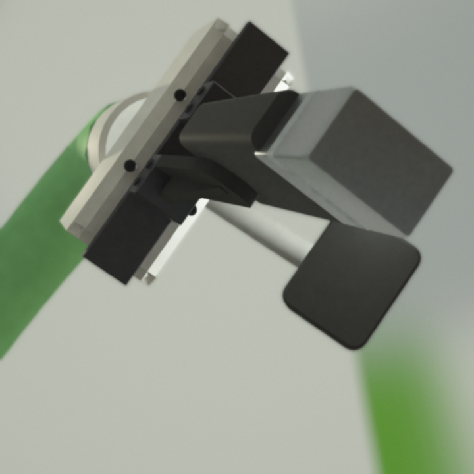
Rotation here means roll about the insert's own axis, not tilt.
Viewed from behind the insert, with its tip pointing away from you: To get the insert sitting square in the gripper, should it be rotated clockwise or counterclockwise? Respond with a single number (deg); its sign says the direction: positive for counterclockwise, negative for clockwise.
0
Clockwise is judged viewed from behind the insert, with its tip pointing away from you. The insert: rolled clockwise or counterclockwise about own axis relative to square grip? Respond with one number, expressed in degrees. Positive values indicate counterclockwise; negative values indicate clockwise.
0
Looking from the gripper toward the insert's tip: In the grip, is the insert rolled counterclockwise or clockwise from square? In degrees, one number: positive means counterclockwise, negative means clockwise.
0
